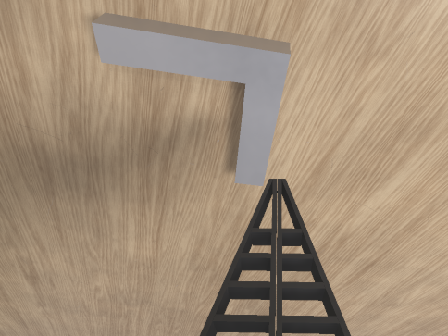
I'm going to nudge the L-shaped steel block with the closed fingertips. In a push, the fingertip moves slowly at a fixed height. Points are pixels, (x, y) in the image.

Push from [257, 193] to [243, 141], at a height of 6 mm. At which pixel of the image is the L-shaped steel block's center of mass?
[228, 95]

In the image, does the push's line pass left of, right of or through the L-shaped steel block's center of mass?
Through it

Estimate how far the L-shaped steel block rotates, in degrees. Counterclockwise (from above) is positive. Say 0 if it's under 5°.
0
